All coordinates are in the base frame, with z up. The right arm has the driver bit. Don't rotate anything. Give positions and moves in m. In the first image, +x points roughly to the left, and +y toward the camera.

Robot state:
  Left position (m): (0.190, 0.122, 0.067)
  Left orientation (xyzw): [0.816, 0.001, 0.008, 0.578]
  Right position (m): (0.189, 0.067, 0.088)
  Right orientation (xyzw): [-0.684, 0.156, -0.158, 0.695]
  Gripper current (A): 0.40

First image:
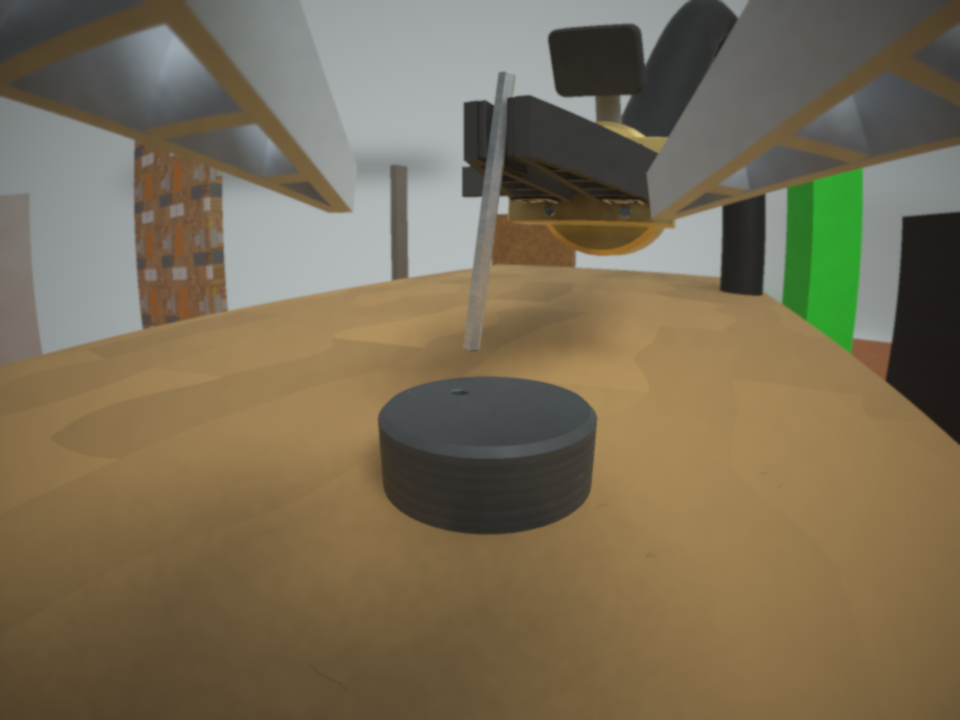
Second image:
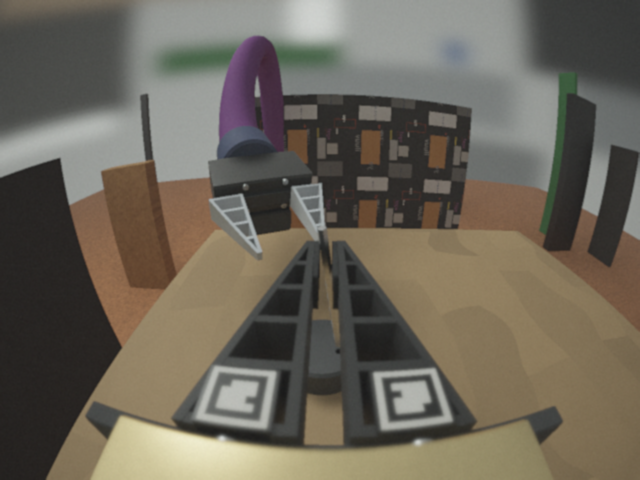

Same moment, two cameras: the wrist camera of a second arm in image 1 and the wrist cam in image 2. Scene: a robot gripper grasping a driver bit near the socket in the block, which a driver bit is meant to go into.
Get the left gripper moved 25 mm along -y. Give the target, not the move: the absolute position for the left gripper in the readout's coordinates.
(0.190, 0.097, 0.067)
